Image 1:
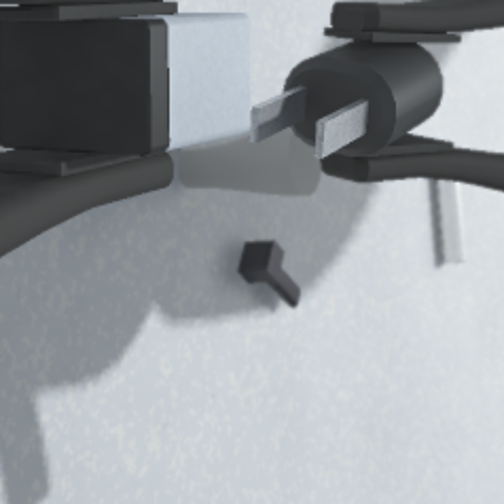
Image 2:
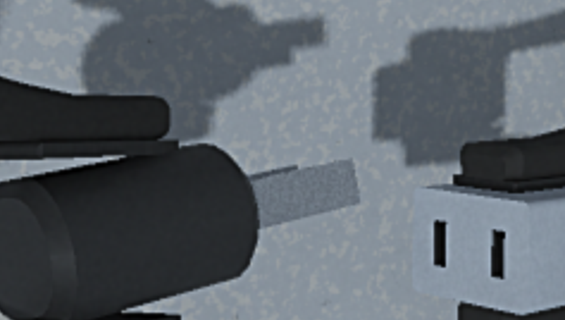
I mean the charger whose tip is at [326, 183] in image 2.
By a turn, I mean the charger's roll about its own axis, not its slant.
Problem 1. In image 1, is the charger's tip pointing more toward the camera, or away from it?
toward
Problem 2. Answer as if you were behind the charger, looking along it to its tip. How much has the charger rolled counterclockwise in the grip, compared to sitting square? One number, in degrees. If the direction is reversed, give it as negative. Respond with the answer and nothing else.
+5
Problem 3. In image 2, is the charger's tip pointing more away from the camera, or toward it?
away
